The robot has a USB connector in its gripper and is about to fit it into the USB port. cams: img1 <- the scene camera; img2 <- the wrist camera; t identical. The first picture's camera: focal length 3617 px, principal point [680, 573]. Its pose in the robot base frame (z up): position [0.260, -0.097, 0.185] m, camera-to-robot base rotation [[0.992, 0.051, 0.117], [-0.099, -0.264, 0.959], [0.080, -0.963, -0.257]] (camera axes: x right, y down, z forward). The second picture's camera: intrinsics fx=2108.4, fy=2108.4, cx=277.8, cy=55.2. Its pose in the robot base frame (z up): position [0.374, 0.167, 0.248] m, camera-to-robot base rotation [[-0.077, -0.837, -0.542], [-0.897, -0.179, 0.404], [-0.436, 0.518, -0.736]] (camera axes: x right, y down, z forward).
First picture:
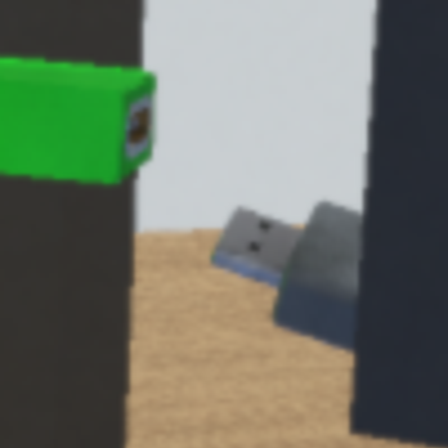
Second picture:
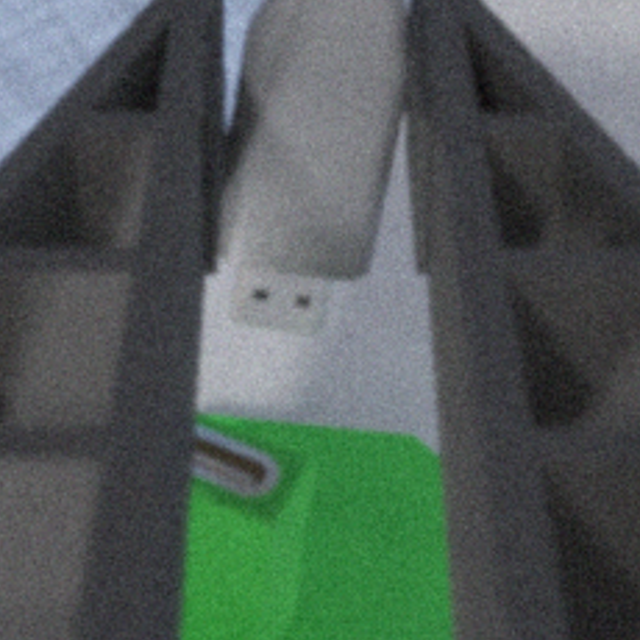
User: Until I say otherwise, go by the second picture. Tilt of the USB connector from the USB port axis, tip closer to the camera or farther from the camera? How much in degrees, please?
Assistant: closer, 14°

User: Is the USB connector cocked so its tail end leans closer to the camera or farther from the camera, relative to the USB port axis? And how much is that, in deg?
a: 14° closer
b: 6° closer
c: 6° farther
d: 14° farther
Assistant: d

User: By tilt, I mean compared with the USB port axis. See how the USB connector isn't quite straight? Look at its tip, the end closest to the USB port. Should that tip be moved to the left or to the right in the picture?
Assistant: Right

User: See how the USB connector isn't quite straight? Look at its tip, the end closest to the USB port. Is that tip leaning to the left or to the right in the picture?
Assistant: Left

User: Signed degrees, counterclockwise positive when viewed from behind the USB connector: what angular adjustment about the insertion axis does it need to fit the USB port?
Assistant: -25

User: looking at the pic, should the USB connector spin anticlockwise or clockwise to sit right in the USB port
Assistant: clockwise

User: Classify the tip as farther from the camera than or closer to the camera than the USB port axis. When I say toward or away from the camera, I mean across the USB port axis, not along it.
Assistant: farther

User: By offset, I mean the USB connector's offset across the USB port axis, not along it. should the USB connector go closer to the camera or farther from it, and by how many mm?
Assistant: closer to the camera, 8.5 mm
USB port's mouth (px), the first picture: [138, 126]
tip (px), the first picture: [223, 234]
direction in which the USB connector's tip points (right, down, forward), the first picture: [-0.94, -0.34, -0.04]
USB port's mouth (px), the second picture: [219, 459]
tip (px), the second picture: [275, 324]
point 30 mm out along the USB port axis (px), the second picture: [243, 195]
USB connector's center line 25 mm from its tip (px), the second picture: [326, 62]
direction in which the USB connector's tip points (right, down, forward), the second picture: [-0.17, 0.91, 0.39]
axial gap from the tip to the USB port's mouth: 8.3 mm
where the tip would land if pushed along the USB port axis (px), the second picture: [267, 391]
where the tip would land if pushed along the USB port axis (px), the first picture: [134, 226]
